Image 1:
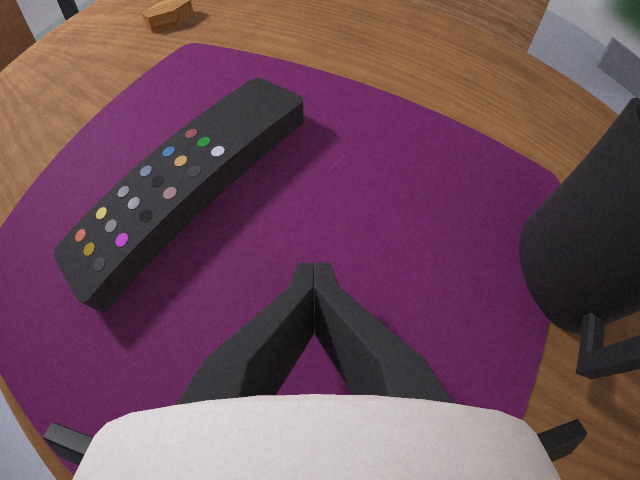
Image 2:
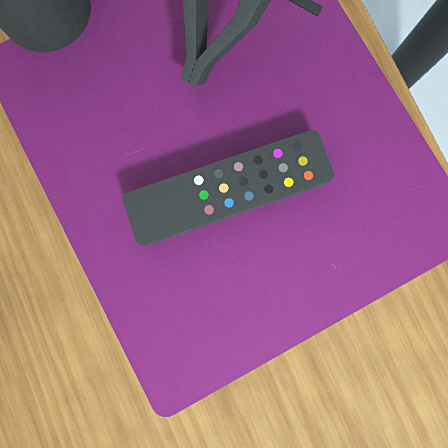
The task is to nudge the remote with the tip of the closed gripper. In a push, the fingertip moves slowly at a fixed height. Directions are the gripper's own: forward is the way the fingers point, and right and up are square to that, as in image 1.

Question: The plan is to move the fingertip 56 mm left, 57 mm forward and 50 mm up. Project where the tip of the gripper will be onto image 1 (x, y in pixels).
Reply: (209, 148)

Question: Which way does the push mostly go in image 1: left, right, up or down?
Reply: up

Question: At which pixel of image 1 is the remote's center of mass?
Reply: (180, 176)

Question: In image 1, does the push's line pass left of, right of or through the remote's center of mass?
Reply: Right of it

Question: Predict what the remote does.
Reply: It slides, and turns counterclockwise by about 20° (seen from above).
